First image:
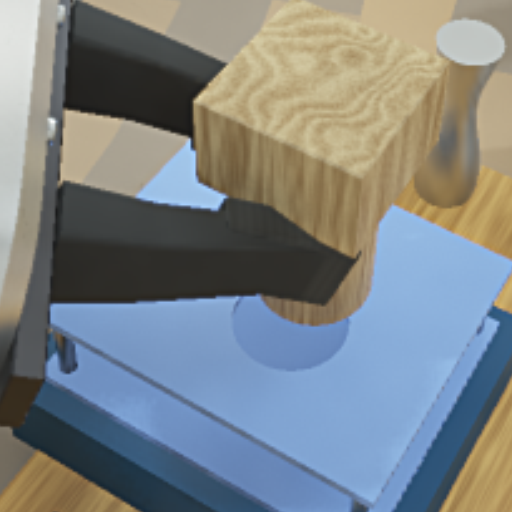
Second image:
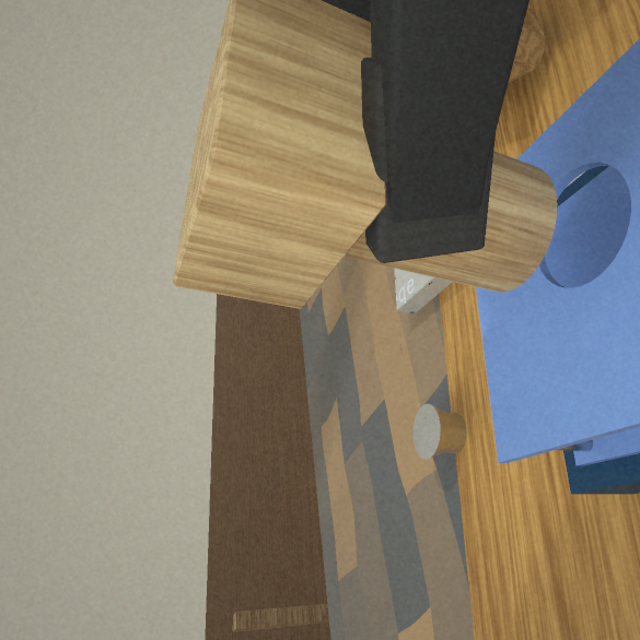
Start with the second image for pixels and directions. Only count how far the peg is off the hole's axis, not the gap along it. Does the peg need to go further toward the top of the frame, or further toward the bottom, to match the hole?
Further toward the top

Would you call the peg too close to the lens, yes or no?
No
